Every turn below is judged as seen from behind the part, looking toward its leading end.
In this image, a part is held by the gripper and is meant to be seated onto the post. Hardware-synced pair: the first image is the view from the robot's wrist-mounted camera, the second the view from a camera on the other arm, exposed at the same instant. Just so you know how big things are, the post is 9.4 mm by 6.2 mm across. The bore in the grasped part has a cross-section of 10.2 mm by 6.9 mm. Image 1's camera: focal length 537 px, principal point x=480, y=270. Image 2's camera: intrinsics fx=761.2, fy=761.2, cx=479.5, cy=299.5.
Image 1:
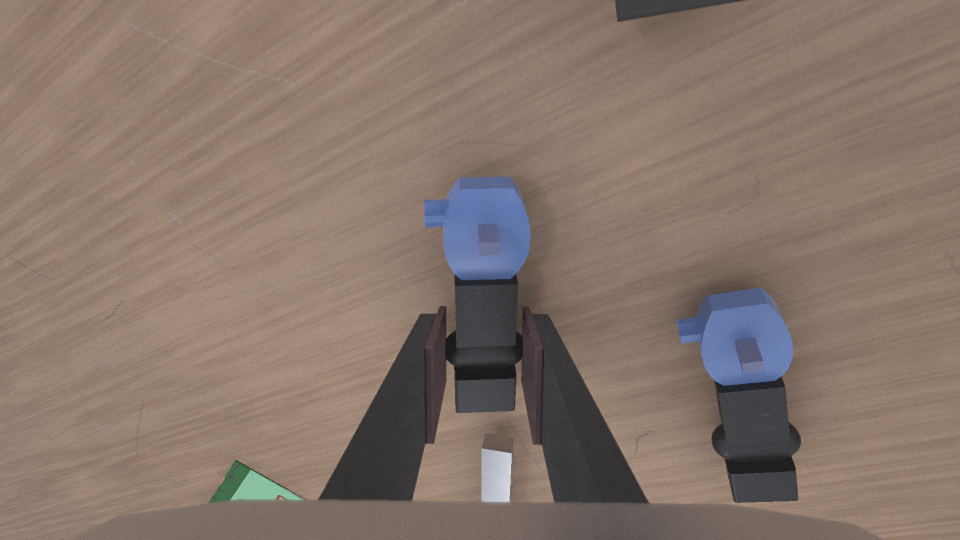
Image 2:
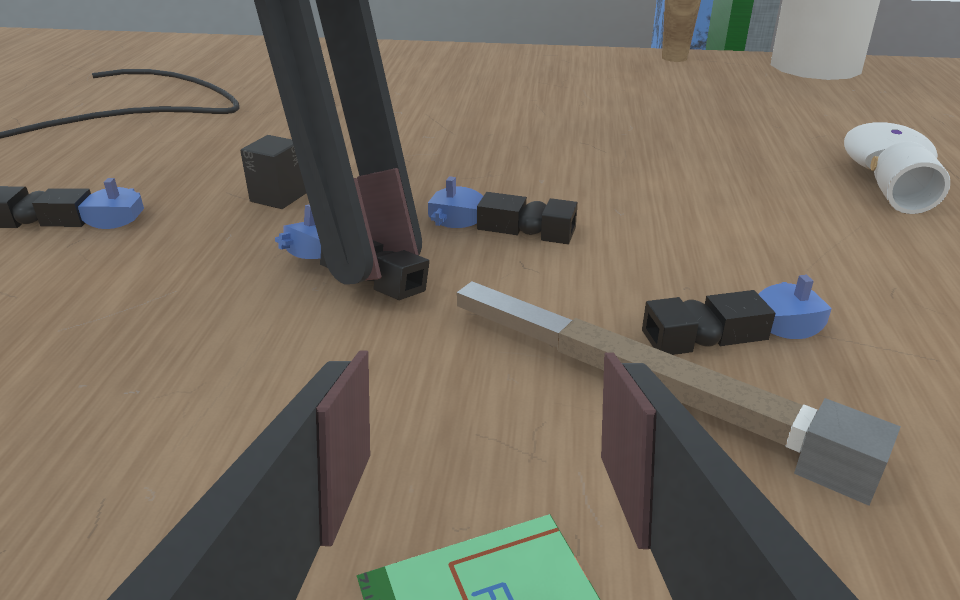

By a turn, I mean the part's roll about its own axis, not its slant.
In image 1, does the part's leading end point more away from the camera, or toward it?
Away
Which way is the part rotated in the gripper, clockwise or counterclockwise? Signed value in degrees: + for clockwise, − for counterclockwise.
-4
